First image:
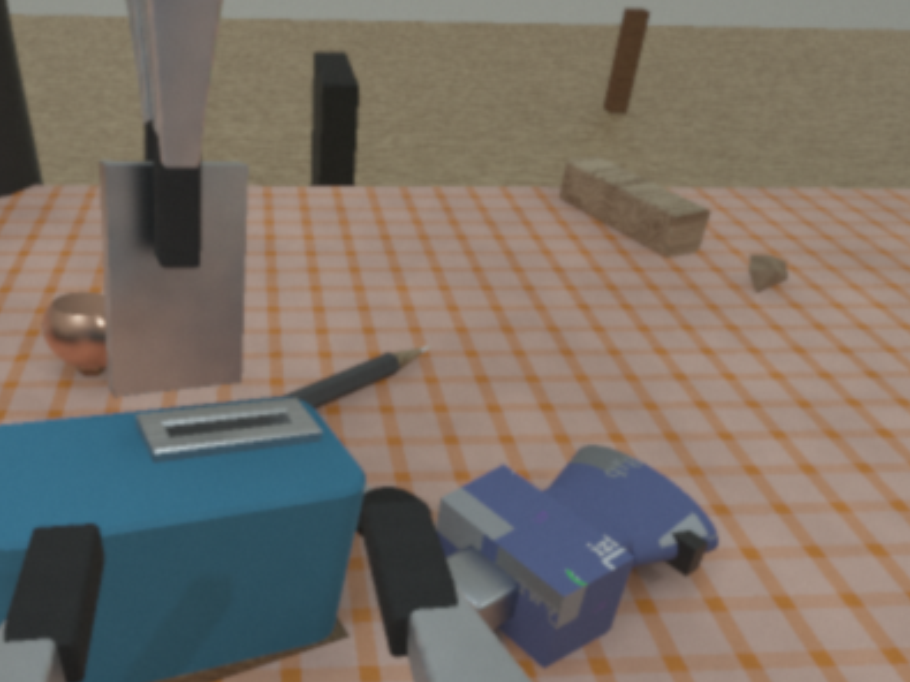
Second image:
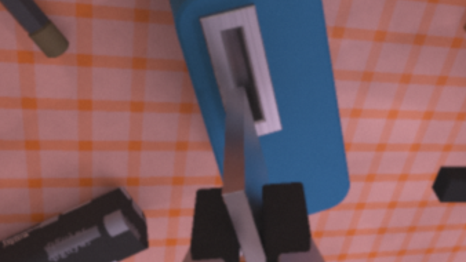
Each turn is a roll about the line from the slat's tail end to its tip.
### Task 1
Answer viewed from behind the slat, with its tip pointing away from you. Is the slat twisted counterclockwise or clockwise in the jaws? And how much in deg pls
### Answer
counterclockwise, 10 degrees
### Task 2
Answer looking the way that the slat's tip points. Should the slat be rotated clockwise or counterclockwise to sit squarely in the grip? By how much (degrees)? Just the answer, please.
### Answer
clockwise, 10 degrees
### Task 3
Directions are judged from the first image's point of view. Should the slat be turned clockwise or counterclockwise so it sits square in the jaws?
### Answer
clockwise
